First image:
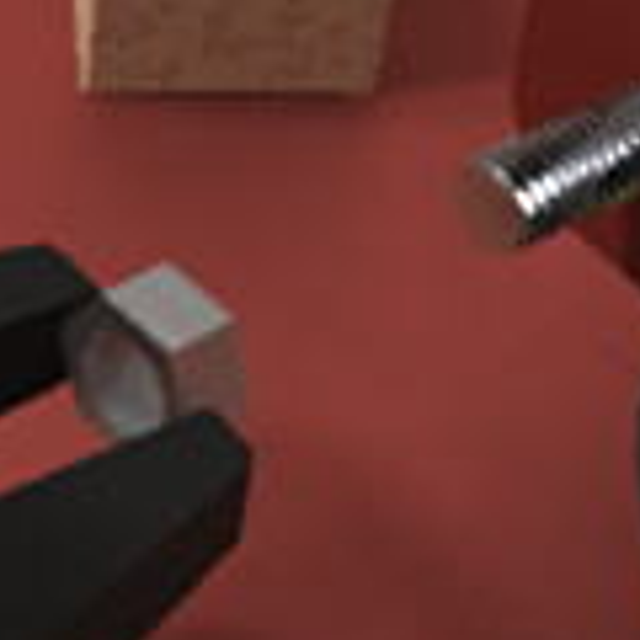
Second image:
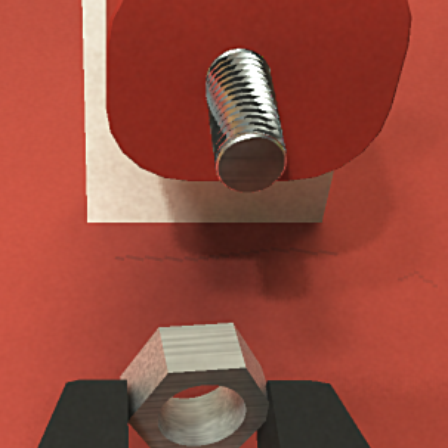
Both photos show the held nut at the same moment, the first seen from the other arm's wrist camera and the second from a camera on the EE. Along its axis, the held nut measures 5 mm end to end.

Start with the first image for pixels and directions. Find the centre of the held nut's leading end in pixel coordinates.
(190, 351)
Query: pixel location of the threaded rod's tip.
(486, 208)
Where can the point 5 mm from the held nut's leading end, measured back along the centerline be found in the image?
(124, 385)
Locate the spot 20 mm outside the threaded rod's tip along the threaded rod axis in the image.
(195, 345)
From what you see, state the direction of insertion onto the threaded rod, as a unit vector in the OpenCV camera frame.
[0.84, -0.39, 0.37]
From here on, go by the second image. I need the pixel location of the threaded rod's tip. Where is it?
(251, 165)
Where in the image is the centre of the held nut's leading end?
(190, 368)
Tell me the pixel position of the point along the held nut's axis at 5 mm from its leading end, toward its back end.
(201, 415)
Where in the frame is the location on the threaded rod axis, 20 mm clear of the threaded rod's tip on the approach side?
(279, 345)
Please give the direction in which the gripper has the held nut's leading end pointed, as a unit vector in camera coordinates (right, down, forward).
[-0.10, -0.74, 0.67]
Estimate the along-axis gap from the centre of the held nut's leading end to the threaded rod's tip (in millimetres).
15.6 mm
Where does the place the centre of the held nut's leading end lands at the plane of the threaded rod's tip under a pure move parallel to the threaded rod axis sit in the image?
(180, 236)
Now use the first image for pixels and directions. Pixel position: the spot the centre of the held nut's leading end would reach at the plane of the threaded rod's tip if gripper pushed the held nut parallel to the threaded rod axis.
(405, 250)
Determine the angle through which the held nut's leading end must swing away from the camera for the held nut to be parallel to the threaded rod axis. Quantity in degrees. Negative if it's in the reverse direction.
-7
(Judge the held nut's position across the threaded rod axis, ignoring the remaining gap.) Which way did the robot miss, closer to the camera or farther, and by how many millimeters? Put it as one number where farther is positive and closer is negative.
+9.2 mm
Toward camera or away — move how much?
9.2 mm toward the camera.
